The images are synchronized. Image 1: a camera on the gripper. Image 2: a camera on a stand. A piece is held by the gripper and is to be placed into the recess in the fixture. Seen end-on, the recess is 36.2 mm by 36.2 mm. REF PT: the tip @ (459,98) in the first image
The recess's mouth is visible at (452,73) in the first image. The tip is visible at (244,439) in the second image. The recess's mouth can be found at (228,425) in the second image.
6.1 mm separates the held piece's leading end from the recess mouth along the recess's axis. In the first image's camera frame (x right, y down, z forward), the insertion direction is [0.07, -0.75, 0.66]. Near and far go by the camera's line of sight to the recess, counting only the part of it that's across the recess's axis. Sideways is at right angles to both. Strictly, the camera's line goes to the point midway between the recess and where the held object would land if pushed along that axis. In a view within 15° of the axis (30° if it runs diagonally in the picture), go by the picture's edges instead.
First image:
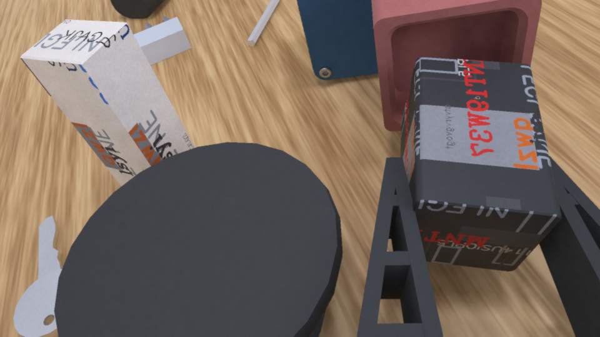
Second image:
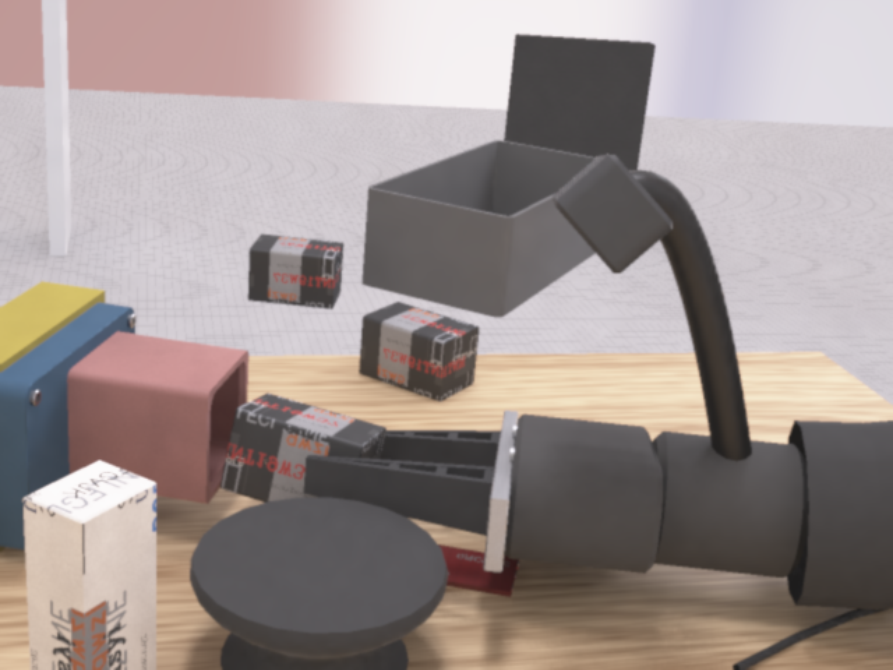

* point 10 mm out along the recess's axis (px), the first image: (457,93)
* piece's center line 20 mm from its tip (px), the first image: (463,148)
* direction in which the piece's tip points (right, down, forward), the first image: [0.15, -0.81, 0.57]
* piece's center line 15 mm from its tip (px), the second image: (280,450)
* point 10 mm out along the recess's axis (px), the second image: (253,429)
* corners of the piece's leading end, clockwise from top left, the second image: (236,408), (267,392), (251,468), (219,488)
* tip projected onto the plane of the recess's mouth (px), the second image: (228,437)
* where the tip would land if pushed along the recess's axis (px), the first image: (456,86)
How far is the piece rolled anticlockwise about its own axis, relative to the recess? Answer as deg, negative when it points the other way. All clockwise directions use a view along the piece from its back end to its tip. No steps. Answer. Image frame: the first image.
-11.2
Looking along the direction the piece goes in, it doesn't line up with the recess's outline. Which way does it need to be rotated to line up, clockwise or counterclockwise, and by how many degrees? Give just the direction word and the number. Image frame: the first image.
counterclockwise 11.2
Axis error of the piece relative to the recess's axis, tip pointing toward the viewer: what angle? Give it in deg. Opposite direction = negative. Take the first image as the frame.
4.1
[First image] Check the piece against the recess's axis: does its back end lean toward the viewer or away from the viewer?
away
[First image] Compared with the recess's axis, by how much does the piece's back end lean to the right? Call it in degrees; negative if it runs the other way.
-6.8
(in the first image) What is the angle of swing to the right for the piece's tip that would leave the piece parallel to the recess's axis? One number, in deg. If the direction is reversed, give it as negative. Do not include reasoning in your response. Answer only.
-6.8
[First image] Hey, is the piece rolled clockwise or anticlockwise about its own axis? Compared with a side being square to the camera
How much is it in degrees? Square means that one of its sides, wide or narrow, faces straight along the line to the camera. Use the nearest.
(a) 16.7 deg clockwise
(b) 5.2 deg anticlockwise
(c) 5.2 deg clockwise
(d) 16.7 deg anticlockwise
a
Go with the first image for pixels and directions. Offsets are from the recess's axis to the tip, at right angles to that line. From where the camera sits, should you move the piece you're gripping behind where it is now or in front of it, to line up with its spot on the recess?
In front
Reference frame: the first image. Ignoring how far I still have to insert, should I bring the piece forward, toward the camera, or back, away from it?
I should bring it forward.
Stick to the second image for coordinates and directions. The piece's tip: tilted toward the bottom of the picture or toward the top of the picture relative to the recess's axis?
up
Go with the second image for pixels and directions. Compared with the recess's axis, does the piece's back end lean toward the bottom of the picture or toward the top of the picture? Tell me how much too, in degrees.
down, 7.5 deg
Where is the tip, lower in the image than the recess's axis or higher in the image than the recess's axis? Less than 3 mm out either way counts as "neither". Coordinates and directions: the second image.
lower
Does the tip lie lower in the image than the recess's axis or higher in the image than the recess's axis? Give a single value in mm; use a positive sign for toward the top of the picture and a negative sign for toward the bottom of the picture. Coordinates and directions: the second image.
-4.3
